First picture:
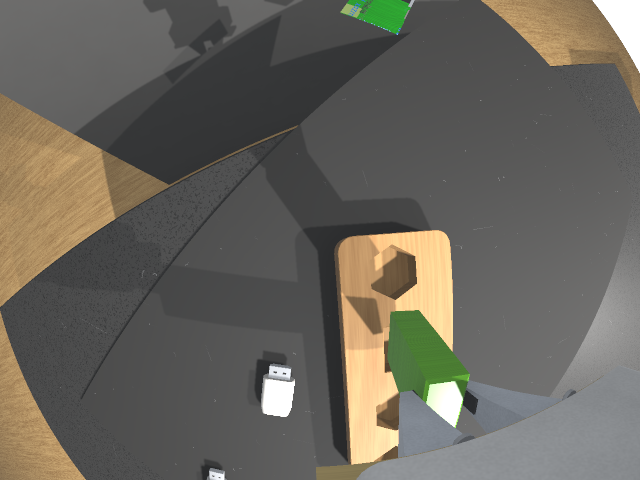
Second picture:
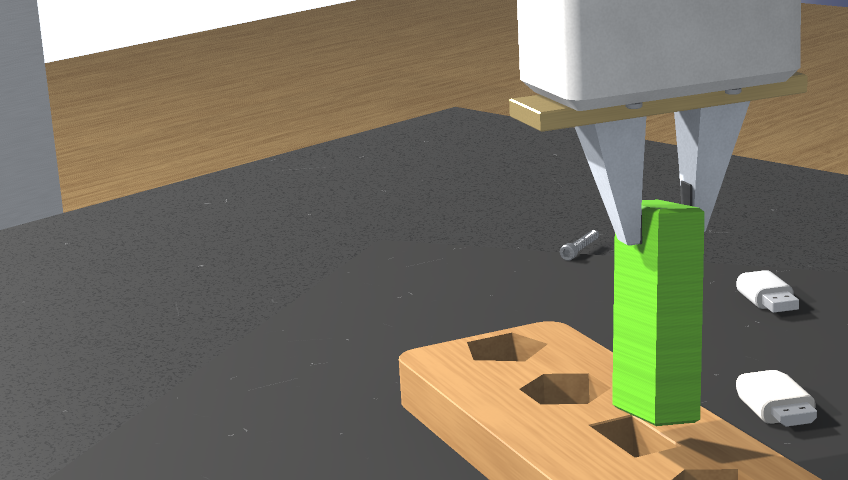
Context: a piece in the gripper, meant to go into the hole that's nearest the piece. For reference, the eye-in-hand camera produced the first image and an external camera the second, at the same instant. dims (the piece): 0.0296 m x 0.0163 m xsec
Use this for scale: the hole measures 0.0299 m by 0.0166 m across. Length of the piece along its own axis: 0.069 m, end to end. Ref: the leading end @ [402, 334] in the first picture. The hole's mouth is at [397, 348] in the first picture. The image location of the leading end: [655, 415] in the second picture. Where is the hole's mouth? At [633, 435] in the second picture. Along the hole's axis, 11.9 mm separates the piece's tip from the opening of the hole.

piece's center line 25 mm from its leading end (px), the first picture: [413, 355]
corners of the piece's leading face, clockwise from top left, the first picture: [392, 312], [416, 311], [412, 353], [389, 355]
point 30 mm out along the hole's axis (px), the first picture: [415, 366]
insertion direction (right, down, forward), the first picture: [-0.06, 0.05, 1.00]
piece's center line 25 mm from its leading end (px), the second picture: [656, 339]
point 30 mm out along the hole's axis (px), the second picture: [632, 351]
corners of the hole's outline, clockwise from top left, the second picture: [590, 425], [632, 414], [679, 445], [635, 456]
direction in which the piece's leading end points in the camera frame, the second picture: [0.00, 0.99, 0.12]
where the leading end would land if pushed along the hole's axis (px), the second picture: [655, 449]
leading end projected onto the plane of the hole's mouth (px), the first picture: [395, 328]
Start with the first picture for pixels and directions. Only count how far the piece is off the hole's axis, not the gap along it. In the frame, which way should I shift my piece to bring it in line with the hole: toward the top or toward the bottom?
bottom
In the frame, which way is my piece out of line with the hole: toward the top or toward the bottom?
top
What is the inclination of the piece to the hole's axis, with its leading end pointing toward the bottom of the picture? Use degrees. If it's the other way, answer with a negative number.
-8
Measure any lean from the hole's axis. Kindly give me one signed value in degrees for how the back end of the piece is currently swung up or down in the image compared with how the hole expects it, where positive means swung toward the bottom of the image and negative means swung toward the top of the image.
+8°
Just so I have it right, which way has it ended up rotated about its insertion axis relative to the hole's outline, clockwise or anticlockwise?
Clockwise
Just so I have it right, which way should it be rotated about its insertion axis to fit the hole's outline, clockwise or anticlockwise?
Anticlockwise
